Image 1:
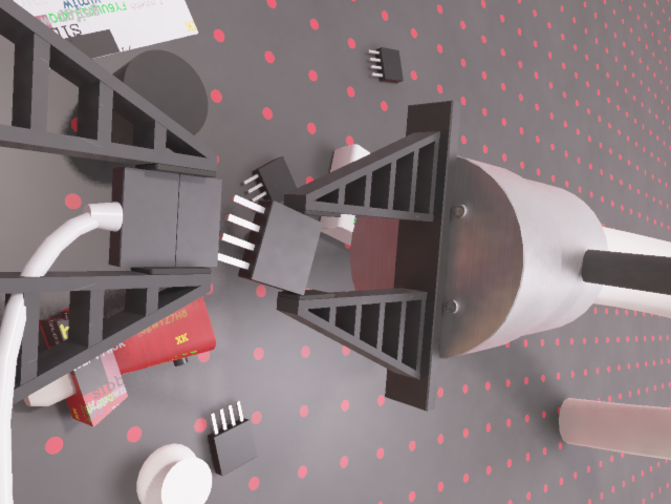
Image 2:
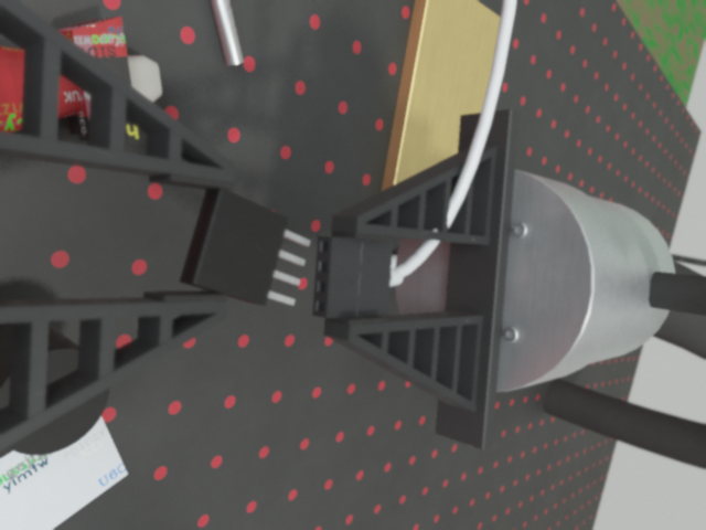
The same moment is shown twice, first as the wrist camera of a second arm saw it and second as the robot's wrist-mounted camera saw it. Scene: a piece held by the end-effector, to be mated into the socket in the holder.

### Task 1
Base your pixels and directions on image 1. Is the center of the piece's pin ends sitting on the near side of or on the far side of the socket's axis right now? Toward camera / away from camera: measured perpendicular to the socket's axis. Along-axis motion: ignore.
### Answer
far side

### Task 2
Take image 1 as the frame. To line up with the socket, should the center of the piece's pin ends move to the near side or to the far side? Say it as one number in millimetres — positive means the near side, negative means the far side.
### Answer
+2.6
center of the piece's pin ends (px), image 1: (224,226)
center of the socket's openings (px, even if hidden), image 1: (213,222)
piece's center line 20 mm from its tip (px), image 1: (281,248)
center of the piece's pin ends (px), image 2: (300,272)
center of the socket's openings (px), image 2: (322,276)
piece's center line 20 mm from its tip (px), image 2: (237,248)
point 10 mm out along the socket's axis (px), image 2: (291,276)
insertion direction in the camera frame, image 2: [0.69, 0.02, 0.72]
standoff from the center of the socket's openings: 5.1 mm
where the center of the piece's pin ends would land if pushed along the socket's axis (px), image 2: (315,272)
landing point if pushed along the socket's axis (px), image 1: (206,225)
